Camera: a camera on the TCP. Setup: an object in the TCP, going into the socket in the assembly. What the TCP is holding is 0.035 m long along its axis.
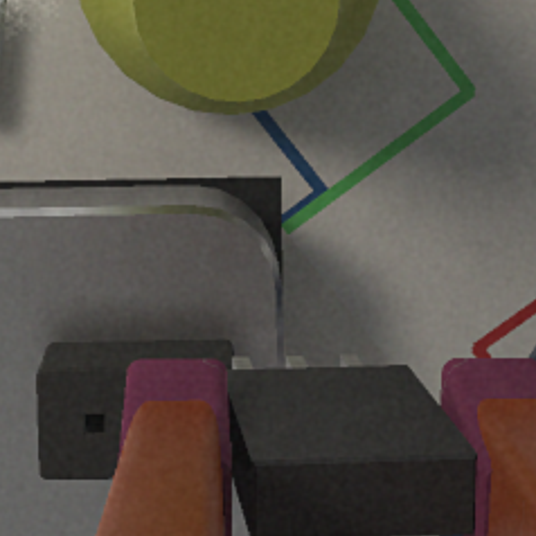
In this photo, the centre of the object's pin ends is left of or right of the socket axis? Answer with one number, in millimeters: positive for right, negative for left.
+16.8
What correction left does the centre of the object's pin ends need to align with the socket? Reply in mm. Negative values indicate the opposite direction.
+16.8
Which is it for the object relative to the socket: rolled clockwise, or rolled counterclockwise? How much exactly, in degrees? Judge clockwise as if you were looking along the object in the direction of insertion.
clockwise, 1°
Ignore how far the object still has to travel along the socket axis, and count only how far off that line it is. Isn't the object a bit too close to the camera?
Yes
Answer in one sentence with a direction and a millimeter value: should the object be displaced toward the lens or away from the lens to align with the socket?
It should be displaced 18.6 mm away from the lens.
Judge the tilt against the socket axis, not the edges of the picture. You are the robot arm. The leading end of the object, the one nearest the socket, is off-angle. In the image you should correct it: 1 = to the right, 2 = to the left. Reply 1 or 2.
1
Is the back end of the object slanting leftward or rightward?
It slants rightward.
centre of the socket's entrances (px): (136, 423)
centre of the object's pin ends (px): (294, 363)
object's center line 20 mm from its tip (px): (330, 432)
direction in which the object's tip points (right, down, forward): [-0.08, -0.14, 0.99]
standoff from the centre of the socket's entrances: 40.4 mm
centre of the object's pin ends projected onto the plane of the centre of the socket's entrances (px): (273, 272)
